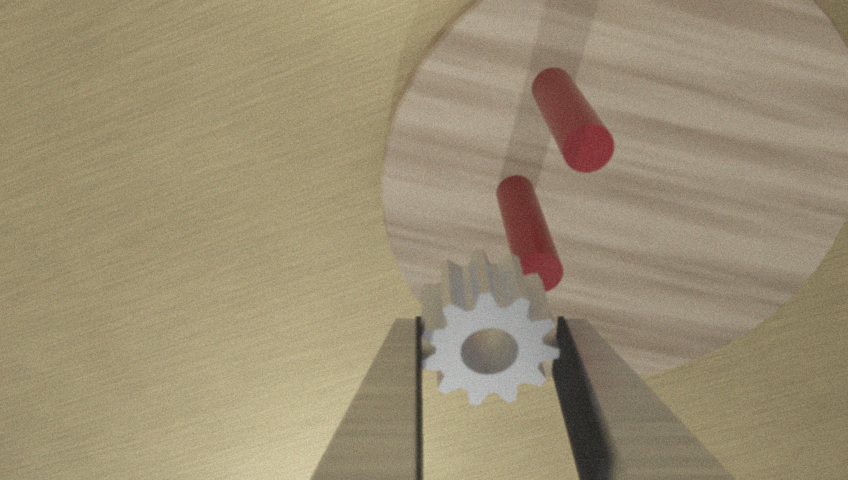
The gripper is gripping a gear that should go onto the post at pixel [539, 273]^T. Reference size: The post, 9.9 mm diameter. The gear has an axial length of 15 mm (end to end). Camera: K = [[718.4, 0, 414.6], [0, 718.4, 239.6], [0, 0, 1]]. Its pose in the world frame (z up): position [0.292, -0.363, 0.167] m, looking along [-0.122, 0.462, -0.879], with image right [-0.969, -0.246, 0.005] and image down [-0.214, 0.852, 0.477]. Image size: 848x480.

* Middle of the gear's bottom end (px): (482, 304)
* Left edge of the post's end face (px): (516, 278)
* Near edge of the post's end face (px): (535, 253)
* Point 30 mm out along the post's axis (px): (567, 364)
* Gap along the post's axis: 9 mm
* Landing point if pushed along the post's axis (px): (478, 280)
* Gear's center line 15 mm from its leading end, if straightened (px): (489, 350)
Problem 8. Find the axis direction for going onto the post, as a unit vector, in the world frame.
[0.00, 0.00, -1.00]
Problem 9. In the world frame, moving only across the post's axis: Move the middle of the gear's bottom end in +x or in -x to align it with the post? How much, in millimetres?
-x, 12 mm
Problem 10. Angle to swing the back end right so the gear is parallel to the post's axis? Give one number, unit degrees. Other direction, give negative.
0
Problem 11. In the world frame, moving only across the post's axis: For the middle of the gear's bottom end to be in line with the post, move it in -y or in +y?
-y
